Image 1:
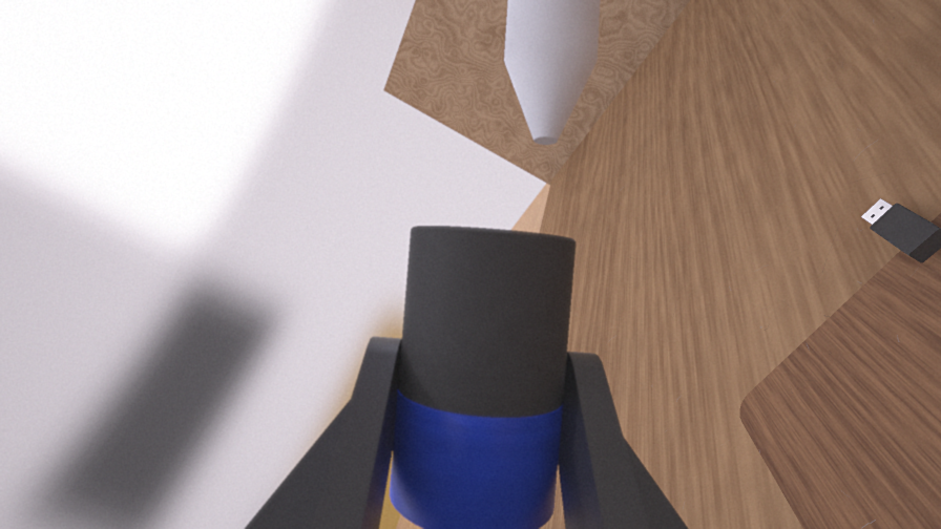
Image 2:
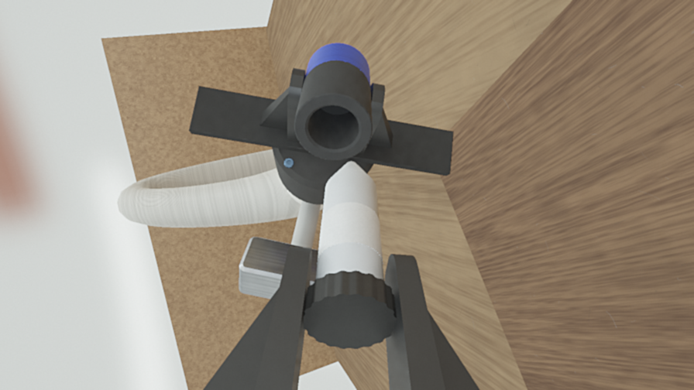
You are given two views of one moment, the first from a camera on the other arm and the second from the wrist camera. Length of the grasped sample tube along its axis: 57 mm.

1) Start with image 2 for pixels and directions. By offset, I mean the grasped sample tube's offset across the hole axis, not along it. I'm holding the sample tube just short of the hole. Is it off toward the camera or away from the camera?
It's off away from the camera.
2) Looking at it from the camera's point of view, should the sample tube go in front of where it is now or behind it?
front
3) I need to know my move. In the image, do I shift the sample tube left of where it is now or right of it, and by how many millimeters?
Left of it, 7 mm
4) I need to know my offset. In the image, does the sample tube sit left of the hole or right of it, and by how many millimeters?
Right of it, 7 mm
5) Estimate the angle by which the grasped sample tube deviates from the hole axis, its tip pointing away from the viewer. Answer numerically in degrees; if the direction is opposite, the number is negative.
6
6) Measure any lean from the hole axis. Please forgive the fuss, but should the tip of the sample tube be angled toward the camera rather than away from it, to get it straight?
Yes
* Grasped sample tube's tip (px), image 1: (545, 140)
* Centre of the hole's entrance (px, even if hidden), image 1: (492, 234)
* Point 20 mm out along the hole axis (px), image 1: (502, 114)
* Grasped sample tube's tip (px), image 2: (351, 166)
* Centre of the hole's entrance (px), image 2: (333, 129)
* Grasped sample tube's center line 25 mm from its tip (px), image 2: (350, 216)
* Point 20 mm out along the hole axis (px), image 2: (329, 165)
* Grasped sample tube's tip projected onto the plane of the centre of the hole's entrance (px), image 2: (352, 139)
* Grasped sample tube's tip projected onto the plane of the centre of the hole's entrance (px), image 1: (537, 236)
